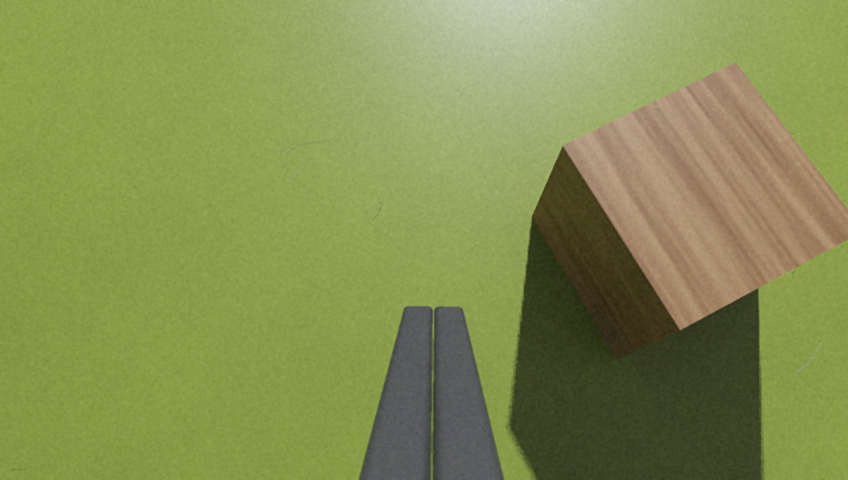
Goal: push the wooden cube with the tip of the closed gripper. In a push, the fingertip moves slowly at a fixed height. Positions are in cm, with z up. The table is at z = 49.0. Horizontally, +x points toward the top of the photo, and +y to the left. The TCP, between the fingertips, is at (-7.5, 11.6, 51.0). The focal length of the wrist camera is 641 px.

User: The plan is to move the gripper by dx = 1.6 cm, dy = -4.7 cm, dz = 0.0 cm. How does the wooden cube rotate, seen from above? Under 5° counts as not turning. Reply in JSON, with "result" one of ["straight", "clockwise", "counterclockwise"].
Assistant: {"result": "counterclockwise"}

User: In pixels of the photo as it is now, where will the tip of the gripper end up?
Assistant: (695, 253)

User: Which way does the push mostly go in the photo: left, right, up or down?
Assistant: right
